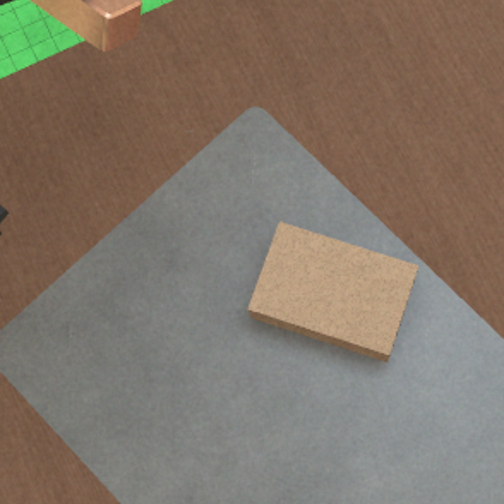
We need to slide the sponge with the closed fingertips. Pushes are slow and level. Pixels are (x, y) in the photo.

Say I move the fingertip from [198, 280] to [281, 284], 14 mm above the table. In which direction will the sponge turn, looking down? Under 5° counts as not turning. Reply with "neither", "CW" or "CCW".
neither
